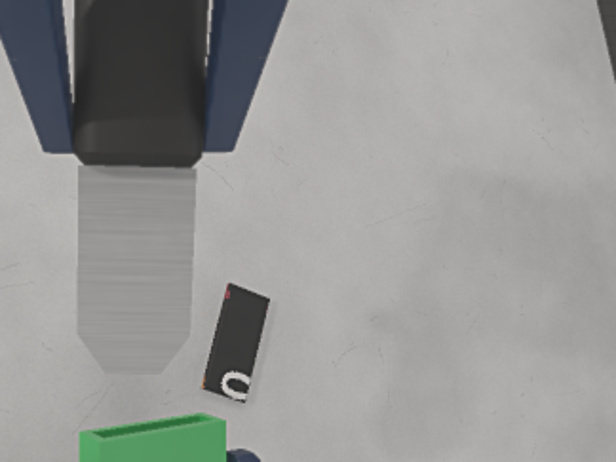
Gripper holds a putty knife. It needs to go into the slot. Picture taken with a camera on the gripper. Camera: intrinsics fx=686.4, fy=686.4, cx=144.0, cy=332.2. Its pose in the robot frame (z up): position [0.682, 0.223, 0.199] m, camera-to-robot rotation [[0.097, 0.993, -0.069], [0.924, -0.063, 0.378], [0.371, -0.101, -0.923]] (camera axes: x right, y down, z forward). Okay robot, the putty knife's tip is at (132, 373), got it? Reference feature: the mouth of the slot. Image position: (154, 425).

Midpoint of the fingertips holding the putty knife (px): (138, 145)
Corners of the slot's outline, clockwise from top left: (91, 432), (199, 415), (213, 419), (103, 438)
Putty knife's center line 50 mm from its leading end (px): (138, 110)
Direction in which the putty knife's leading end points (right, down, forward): [-0.03, 0.98, 0.19]
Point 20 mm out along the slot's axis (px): (154, 324)
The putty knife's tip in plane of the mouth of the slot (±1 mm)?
No
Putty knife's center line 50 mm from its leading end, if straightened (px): (130, 113)
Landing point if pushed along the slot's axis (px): (133, 421)
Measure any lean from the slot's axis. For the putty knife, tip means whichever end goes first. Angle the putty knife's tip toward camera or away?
toward
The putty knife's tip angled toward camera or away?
away
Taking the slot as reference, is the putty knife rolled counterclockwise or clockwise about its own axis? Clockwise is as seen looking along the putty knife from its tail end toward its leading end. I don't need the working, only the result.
Clockwise
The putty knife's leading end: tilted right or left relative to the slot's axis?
Left
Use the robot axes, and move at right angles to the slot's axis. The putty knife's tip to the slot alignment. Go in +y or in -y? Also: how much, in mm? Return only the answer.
+y, 3 mm
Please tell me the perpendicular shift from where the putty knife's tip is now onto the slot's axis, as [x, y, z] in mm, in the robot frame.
[1.0, 2.7, 4.5]
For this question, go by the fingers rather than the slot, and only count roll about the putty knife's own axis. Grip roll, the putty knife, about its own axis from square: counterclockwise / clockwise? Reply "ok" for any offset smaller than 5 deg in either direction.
ok
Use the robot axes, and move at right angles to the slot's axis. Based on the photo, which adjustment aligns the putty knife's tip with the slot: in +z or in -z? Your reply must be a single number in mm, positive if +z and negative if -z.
4
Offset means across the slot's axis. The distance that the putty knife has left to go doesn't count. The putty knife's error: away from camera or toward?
Away from the camera.
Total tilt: 4 deg
